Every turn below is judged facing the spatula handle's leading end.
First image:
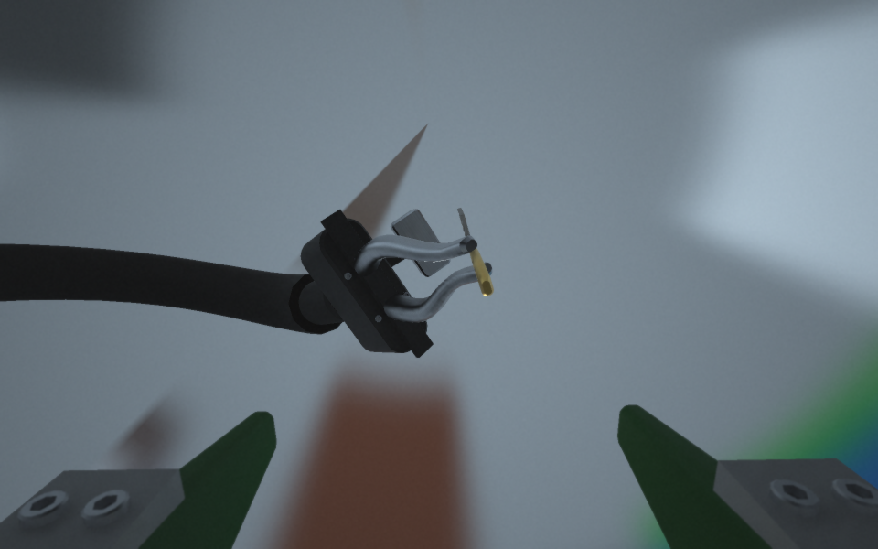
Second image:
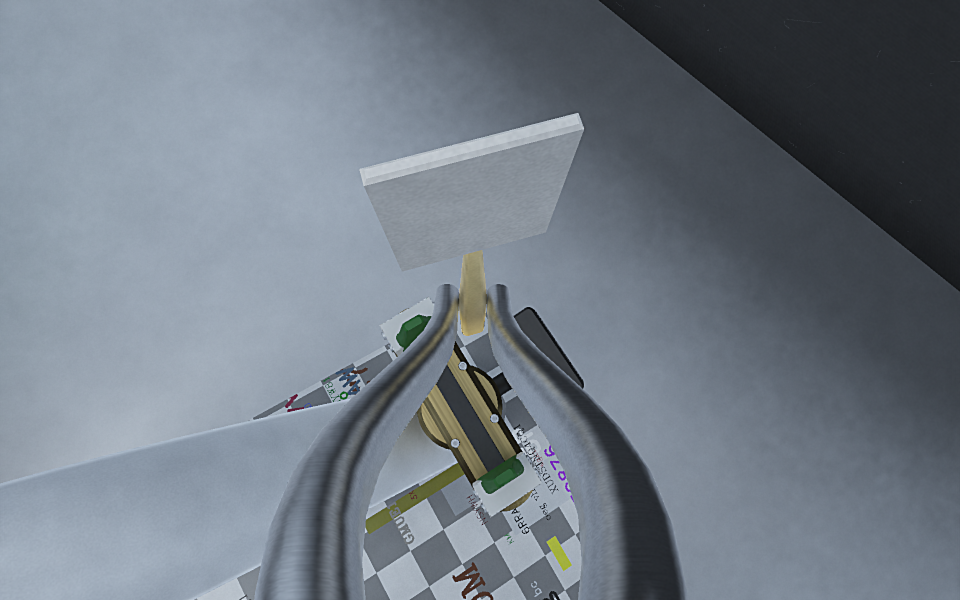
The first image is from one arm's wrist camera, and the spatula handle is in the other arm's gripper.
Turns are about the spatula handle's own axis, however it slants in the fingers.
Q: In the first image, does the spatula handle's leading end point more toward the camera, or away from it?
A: Toward
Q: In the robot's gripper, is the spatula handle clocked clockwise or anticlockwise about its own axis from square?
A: Clockwise
